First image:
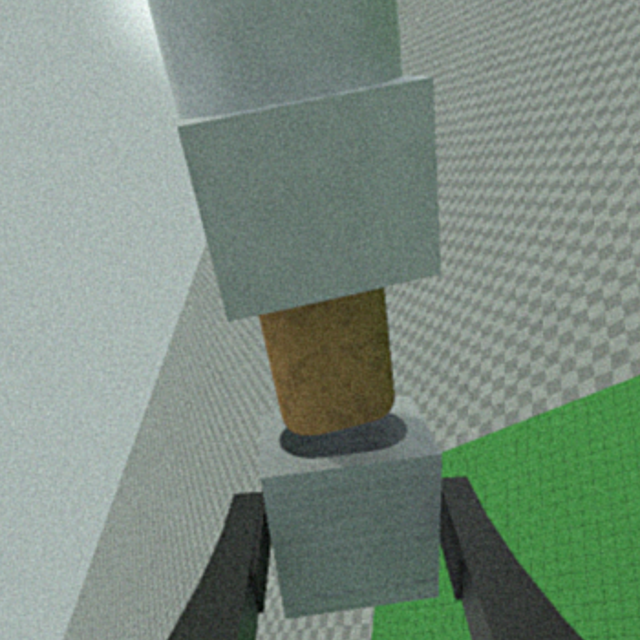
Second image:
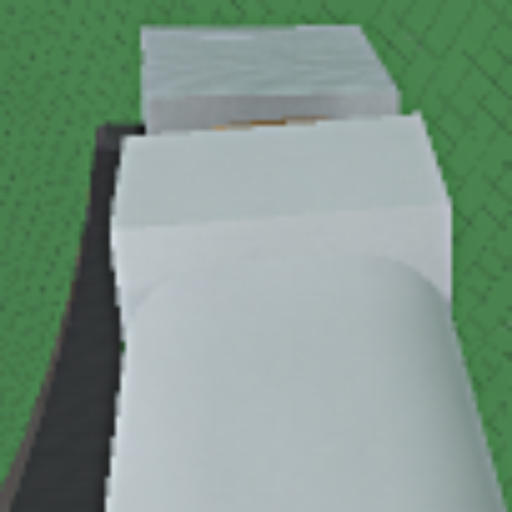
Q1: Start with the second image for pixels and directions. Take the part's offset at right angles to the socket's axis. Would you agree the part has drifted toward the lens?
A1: Yes
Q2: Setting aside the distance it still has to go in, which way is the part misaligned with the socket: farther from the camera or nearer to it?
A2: Nearer
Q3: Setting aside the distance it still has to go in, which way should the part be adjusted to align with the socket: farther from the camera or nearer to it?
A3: Farther
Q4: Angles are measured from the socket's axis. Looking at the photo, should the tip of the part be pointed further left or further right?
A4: It should be pointed further left.
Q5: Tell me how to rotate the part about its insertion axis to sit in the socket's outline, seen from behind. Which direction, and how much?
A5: Clockwise, 5 degrees
